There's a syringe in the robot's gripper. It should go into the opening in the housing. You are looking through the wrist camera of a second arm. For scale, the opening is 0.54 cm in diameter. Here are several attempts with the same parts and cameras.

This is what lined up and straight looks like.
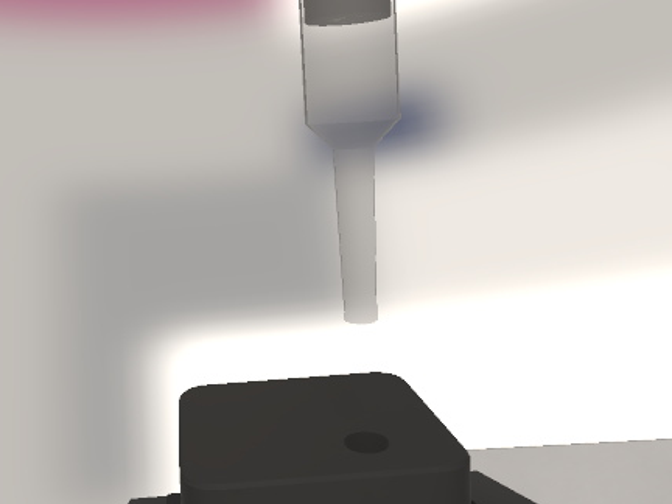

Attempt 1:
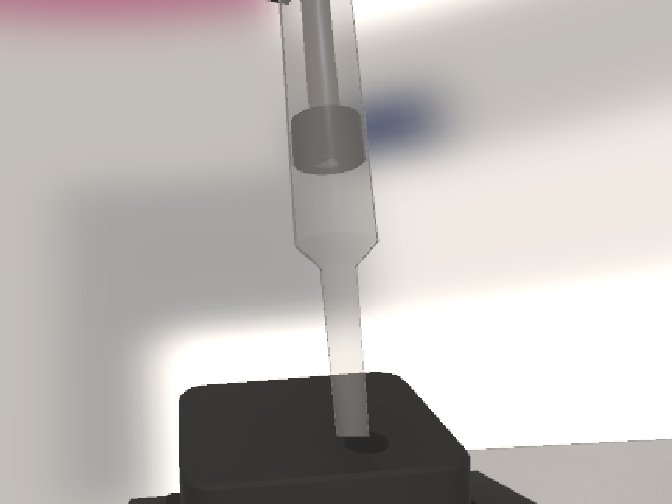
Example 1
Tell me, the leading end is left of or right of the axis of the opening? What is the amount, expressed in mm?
left, 1.5 mm
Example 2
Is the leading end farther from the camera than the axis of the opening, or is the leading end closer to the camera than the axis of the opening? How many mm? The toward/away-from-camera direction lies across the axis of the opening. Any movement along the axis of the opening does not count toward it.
closer, 2.0 mm
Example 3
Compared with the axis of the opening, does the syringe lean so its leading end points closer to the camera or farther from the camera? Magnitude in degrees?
closer, 26.1°
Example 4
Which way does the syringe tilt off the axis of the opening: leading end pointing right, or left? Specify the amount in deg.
right, 2.6°
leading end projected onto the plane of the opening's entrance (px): [353, 450]
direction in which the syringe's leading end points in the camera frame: [0.01, 0.93, -0.36]

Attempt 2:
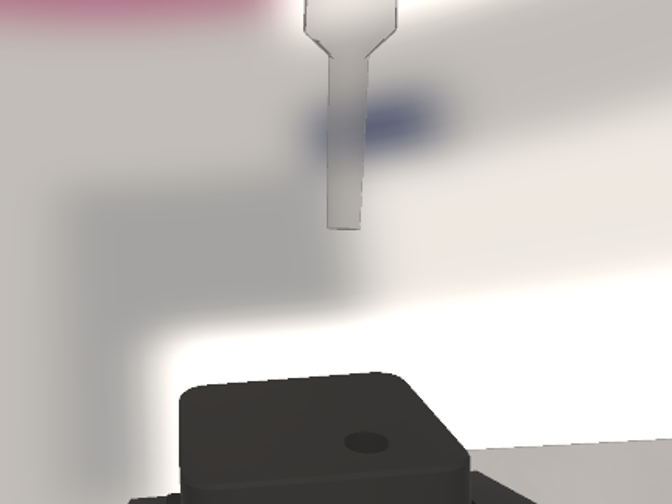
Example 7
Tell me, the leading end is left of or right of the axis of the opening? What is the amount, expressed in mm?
left, 1.5 mm
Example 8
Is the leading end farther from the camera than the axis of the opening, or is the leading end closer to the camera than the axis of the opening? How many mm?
closer, 3.3 mm
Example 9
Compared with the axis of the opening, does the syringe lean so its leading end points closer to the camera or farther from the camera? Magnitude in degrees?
closer, 13.6°
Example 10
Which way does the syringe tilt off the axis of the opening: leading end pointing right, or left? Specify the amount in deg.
left, 4.3°
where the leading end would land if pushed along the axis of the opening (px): [353, 455]
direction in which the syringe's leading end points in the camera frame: [-0.06, 0.99, -0.13]

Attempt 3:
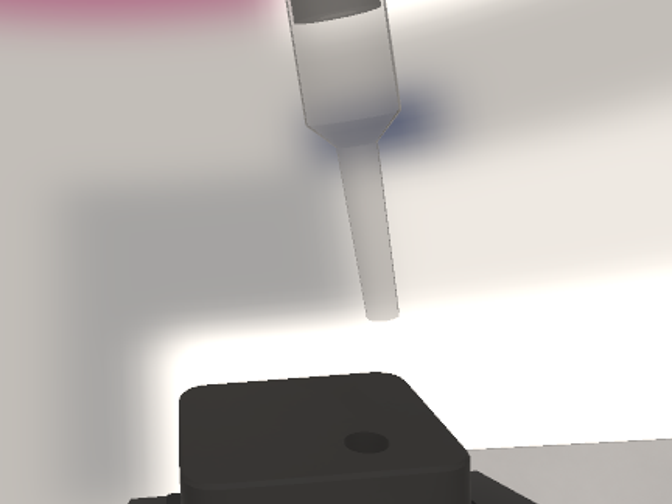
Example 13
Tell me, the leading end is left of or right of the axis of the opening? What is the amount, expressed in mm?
right, 2.5 mm
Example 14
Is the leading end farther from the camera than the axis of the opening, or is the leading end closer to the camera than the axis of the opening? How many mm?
closer, 0.4 mm
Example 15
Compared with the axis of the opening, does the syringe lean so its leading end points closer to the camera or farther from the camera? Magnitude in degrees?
farther, 2.5°
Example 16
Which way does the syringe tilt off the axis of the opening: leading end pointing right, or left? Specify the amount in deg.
right, 5.9°
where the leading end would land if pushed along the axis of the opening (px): [388, 445]
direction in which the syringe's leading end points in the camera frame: [0.17, 0.98, 0.11]

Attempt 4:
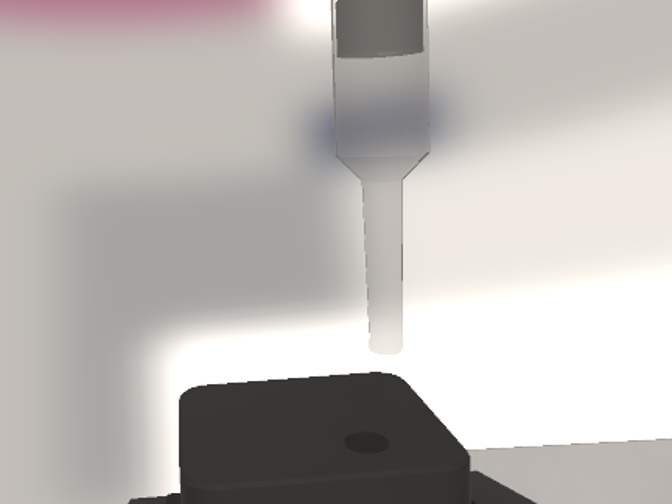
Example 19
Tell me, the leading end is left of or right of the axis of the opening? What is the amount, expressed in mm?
right, 2.7 mm
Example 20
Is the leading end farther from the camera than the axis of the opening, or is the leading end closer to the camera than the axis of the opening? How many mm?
farther, 1.1 mm
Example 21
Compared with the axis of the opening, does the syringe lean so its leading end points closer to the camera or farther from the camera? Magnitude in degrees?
closer, 0.6°
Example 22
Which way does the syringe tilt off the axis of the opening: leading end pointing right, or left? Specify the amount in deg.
left, 1.1°
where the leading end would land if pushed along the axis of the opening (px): [389, 439]
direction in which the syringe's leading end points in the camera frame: [0.04, 1.00, 0.08]

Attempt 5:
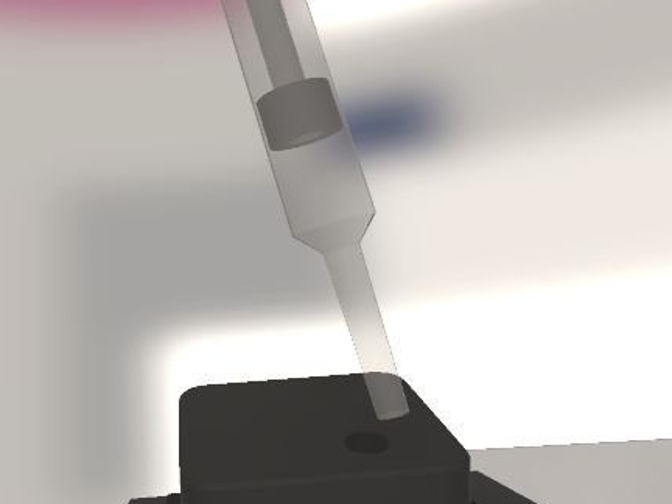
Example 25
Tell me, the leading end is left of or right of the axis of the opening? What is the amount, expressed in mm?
right, 3.2 mm
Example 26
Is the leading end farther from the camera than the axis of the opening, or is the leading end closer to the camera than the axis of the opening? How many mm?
closer, 0.3 mm
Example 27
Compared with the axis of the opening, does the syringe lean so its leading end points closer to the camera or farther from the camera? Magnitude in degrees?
closer, 12.3°
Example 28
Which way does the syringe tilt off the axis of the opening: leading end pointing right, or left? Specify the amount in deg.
right, 15.2°
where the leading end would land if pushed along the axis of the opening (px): [394, 444]
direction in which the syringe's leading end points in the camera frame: [0.27, 0.95, -0.18]
